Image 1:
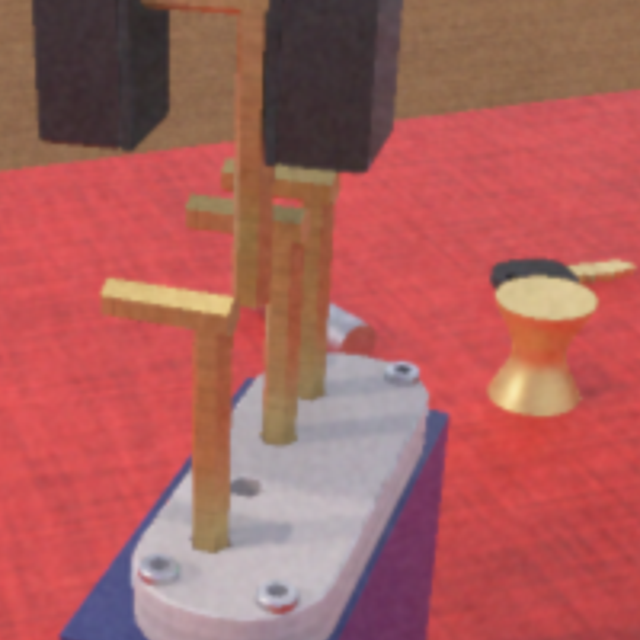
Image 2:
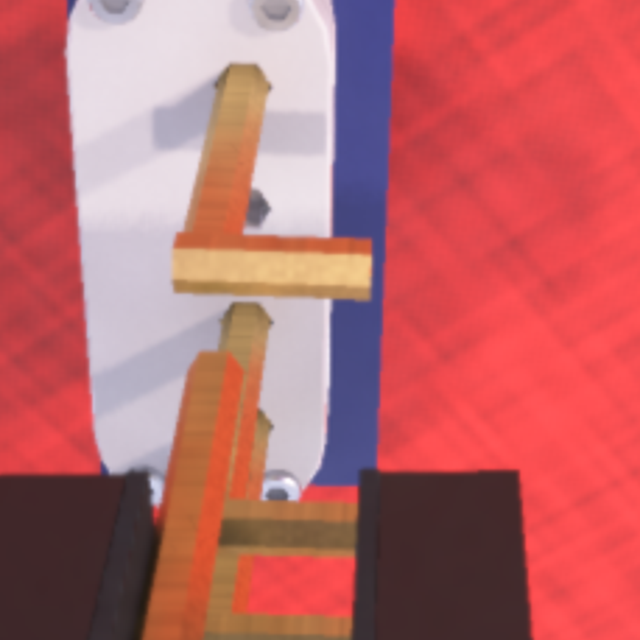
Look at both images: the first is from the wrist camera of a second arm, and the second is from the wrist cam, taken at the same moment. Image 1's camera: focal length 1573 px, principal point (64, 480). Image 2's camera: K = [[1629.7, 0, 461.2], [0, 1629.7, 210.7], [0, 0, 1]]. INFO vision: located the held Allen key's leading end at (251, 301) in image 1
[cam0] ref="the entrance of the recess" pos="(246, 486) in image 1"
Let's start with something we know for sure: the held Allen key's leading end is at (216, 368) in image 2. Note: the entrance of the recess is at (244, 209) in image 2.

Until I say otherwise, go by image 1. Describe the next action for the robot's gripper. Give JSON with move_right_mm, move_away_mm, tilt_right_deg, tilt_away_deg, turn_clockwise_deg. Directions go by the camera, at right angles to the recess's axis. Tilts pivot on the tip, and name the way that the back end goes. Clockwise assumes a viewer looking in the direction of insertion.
{"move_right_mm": 0.0, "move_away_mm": 0.0, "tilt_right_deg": 0, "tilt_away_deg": 0, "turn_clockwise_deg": 3}
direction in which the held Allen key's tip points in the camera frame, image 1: [0.04, 0.85, 0.53]
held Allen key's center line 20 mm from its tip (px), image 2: (189, 516)
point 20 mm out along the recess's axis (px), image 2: (225, 315)
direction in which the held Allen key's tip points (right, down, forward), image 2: [-0.02, -0.51, 0.86]
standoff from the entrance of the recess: 28.6 mm
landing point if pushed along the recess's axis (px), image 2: (244, 209)
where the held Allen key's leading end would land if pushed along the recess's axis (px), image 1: (246, 486)
